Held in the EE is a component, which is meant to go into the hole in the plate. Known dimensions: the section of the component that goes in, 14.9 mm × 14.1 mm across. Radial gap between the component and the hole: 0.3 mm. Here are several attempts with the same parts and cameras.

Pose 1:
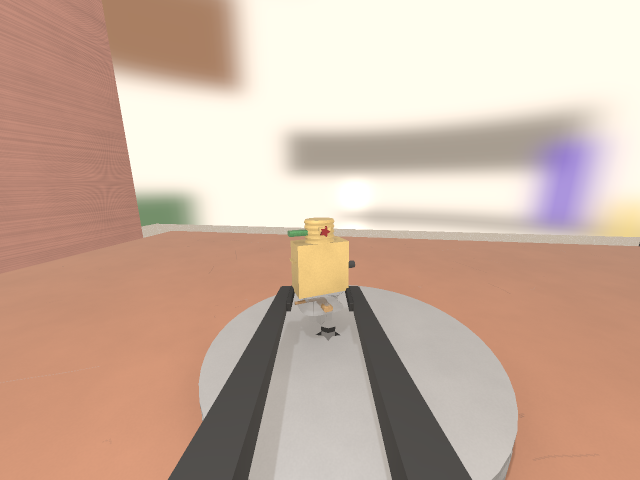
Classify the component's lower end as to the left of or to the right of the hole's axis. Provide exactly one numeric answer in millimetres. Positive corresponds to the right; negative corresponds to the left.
-5
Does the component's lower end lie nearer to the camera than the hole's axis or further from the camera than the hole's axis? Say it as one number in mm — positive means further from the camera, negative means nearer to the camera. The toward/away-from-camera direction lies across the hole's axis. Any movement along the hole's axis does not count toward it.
4
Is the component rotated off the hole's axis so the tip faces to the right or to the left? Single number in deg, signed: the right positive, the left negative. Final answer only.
0.4
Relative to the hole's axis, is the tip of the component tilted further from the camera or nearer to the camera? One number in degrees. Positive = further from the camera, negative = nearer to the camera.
-0.8
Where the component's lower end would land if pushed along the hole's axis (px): (320, 328)

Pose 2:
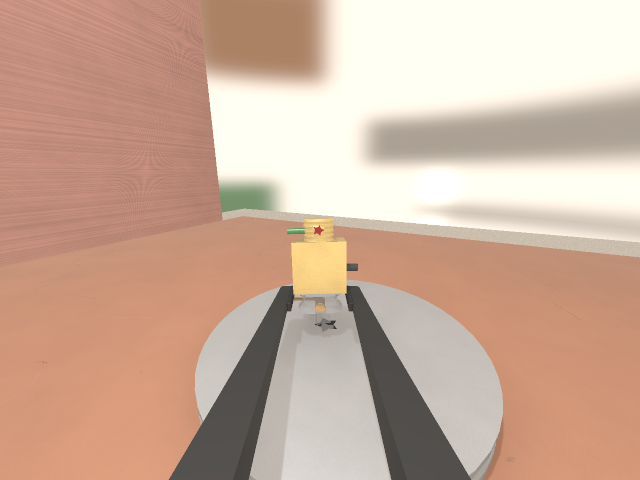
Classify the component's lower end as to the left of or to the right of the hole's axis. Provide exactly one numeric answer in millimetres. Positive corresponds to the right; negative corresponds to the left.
-4
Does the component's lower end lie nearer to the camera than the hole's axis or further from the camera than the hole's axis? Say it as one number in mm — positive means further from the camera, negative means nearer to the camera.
-3
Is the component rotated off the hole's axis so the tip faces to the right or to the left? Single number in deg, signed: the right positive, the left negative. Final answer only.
1.5
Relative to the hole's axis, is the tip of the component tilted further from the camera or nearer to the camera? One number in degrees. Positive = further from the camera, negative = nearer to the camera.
-6.3
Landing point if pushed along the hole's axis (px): (320, 327)

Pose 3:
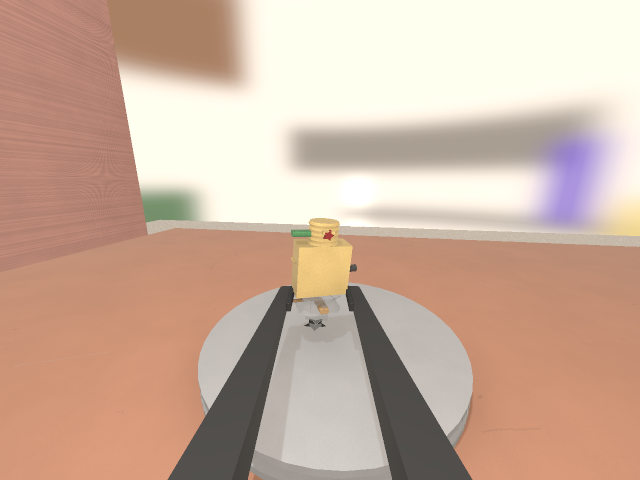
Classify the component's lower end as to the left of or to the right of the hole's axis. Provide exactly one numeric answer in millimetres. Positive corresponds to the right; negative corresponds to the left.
1
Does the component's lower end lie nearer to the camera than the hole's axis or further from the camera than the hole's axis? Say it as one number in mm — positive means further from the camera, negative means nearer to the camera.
-10
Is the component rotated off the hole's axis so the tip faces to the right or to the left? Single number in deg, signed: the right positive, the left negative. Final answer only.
-4.5
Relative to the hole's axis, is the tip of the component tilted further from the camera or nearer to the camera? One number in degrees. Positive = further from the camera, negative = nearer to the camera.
3.3
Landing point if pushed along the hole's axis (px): (316, 332)

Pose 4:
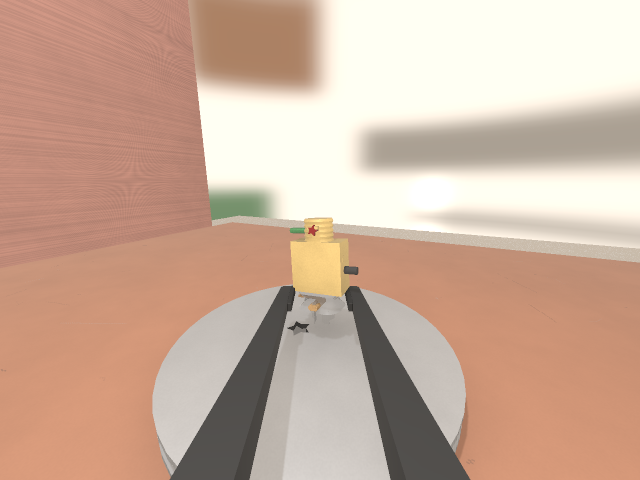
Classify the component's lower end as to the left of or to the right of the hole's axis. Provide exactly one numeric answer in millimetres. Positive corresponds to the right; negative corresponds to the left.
16
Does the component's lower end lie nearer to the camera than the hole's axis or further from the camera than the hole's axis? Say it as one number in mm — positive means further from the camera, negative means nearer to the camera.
-2
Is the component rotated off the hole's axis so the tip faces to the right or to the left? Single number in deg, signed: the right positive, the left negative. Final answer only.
2.4
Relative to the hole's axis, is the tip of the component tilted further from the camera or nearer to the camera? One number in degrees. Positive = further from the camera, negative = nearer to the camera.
-4.8
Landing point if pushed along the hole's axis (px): (322, 328)

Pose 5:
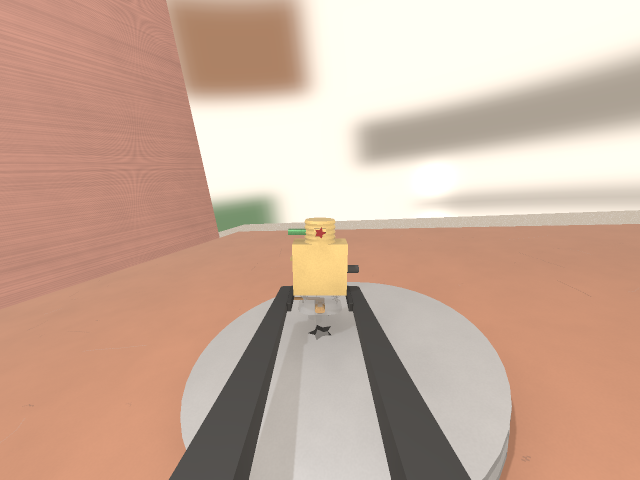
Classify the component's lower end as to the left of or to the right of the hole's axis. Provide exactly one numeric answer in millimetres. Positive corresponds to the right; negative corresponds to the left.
1
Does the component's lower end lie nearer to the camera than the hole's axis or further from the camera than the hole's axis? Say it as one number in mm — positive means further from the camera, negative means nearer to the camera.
6
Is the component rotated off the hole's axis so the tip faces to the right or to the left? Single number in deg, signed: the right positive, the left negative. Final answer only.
-6.8
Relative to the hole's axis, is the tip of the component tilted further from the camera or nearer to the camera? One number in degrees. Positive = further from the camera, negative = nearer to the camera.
0.6
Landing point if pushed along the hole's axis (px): (320, 325)

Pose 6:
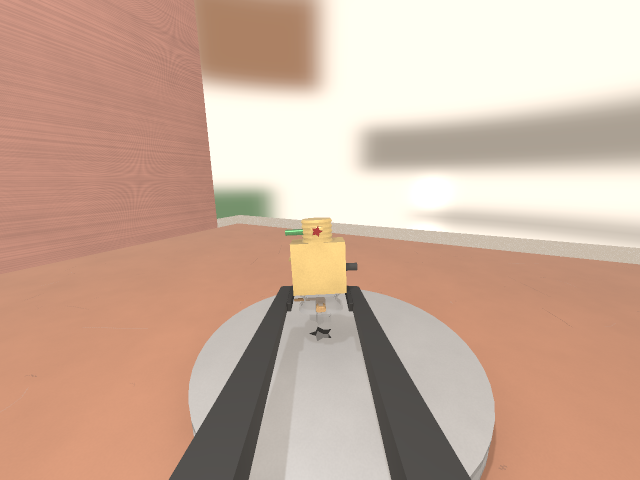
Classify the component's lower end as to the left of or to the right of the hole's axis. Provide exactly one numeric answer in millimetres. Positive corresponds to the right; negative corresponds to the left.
0
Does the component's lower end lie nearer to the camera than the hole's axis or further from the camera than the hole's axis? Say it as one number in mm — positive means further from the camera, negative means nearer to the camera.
-2
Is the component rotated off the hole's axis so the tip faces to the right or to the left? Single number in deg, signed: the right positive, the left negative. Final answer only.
2.9
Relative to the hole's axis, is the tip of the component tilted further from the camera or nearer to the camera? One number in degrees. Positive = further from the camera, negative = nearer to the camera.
-2.8
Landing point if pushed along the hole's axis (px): (321, 335)

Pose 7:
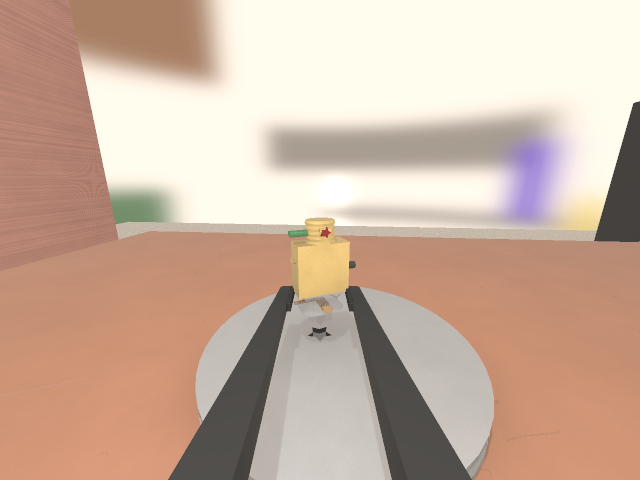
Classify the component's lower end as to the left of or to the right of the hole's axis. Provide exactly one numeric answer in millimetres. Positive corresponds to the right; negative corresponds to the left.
0
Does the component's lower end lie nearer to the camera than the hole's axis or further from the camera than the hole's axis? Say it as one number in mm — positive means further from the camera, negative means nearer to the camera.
0
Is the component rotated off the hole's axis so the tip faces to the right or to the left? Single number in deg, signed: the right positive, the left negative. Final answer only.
0.0
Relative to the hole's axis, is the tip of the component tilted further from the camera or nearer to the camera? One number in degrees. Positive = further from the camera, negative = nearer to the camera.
-0.1
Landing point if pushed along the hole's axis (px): (320, 333)

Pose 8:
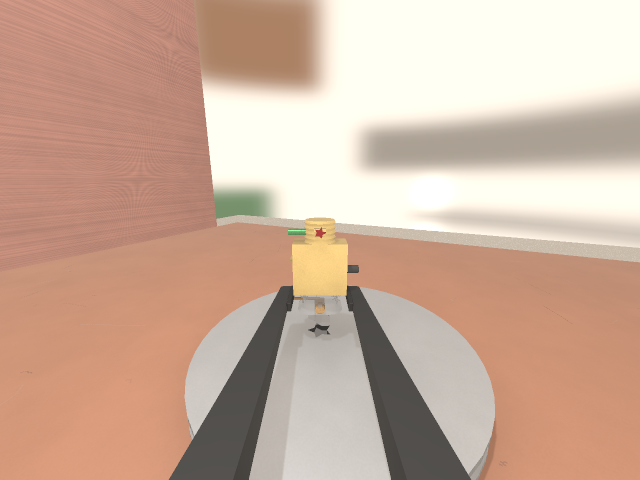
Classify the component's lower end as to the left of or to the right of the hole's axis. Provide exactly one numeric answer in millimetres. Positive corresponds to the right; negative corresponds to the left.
0
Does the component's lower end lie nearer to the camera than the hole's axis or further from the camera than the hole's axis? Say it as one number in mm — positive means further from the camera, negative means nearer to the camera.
0
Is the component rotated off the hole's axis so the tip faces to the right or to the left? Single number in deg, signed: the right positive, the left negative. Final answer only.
0.0
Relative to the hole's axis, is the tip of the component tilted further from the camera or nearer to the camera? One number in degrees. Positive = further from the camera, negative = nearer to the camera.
0.0
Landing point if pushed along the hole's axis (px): (320, 330)
